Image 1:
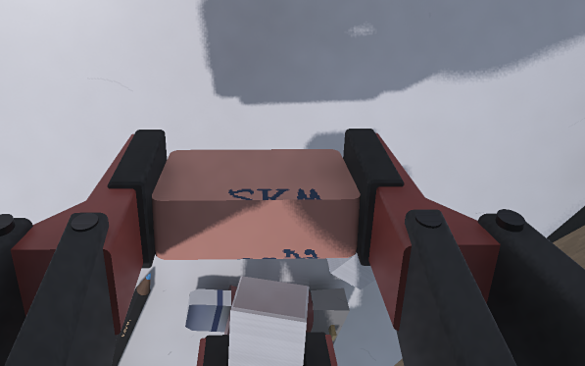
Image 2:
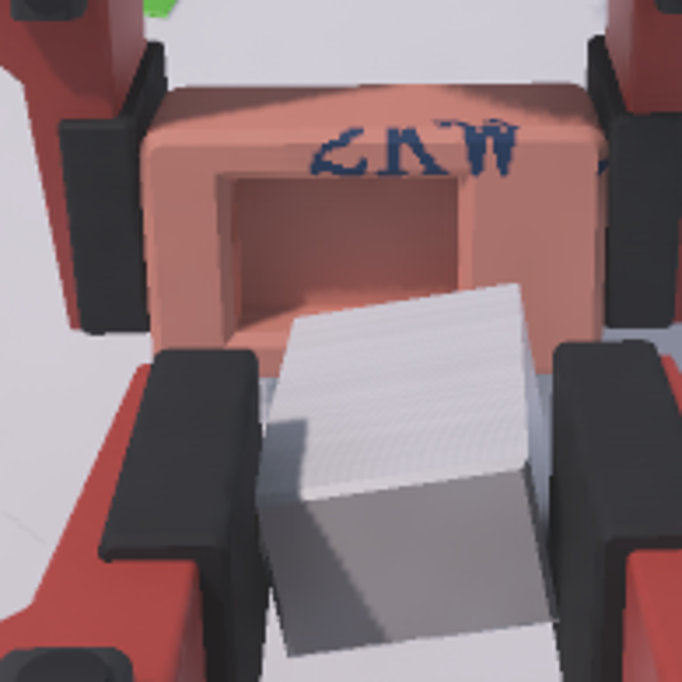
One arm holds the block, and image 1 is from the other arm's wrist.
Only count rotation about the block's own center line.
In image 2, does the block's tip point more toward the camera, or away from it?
away

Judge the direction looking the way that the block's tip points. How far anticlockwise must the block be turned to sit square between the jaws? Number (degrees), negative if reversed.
-10

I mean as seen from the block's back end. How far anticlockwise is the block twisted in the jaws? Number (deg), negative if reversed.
10

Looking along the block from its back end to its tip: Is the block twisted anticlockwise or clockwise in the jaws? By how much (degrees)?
10 deg anticlockwise

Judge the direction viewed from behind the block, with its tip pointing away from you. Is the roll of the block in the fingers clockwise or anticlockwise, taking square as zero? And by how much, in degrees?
10 deg anticlockwise
